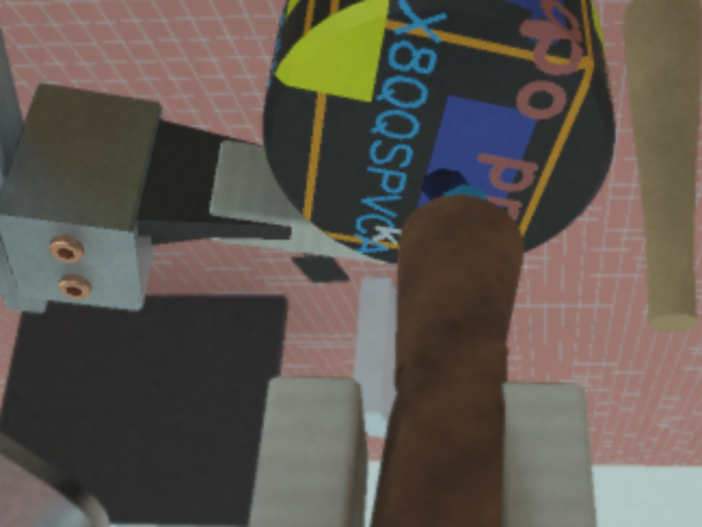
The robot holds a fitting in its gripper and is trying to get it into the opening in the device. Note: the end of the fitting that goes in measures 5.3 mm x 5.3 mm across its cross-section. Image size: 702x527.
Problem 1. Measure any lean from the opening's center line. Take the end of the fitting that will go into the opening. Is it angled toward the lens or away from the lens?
Away from the lens
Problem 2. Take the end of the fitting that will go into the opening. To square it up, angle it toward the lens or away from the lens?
Toward the lens
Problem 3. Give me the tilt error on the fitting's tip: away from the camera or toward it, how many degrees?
Away from the camera, 13°
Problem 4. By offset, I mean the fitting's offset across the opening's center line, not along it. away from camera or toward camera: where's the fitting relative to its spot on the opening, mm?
toward camera, 8.5 mm
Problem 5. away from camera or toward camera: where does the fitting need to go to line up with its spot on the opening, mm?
away from camera, 8.5 mm
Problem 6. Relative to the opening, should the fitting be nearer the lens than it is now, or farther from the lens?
Farther
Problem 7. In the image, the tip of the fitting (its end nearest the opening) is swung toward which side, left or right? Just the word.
right
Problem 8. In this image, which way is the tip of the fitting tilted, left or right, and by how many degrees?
Right, 4 degrees
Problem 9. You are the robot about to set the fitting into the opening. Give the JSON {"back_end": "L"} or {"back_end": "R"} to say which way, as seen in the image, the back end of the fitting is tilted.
{"back_end": "L"}
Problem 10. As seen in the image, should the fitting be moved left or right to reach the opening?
Left
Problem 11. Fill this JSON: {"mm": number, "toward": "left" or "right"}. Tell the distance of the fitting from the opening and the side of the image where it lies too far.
{"mm": 2.4, "toward": "right"}
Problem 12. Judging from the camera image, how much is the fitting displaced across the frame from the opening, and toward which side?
2.4 mm toward the right
